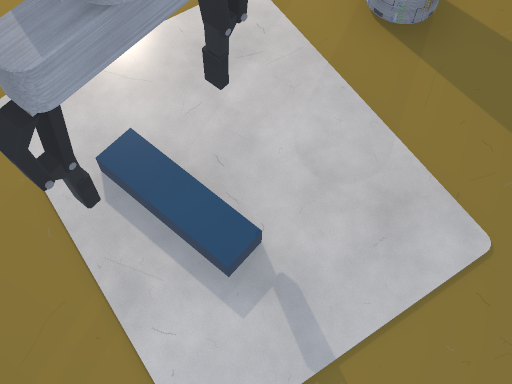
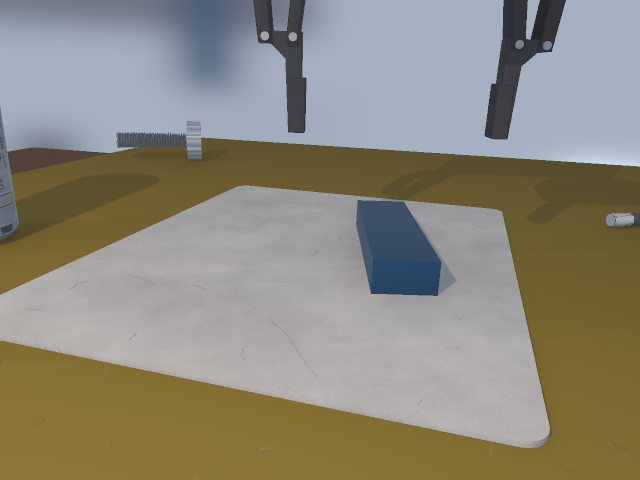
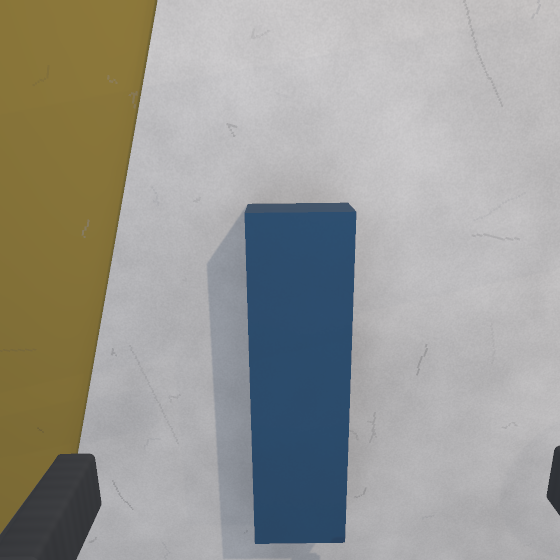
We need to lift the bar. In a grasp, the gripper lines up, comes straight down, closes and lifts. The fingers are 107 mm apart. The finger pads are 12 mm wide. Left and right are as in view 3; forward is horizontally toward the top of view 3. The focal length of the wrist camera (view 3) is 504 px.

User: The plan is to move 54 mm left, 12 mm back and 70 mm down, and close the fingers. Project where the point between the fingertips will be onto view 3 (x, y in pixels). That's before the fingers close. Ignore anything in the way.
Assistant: (161, 378)

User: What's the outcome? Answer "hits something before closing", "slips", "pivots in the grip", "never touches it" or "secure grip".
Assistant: hits something before closing
